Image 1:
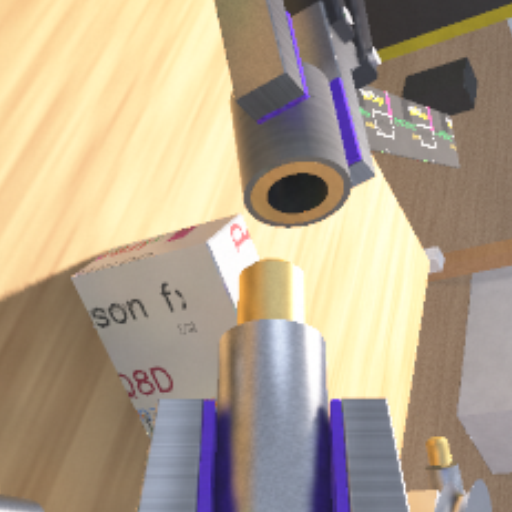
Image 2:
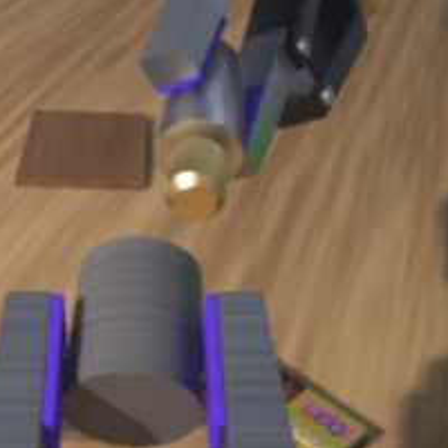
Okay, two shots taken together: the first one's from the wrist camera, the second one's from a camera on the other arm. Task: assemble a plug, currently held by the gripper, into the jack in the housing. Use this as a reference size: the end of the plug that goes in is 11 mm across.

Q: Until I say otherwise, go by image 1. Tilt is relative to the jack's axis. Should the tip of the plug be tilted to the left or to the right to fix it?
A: The tip should be tilted to the left.

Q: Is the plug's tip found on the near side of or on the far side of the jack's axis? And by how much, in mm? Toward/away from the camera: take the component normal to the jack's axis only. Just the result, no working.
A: 6 mm to the near side

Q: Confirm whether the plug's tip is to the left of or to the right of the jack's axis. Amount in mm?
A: 7 mm left

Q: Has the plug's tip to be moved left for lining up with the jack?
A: No
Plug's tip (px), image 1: (271, 271)
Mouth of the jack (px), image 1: (297, 193)
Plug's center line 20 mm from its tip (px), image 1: (272, 381)
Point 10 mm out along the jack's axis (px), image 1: (305, 237)
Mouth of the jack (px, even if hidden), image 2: (140, 278)
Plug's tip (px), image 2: (194, 202)
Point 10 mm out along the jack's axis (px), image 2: (143, 231)
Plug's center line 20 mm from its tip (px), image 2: (200, 137)
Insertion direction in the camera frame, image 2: [-0.06, 0.71, -0.70]
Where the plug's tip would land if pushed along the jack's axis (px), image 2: (193, 293)
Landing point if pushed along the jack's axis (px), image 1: (257, 177)

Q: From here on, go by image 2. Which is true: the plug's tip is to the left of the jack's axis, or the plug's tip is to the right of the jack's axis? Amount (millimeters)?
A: 9 mm right

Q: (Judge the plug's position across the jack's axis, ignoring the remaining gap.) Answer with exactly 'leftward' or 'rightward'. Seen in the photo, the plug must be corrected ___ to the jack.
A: leftward
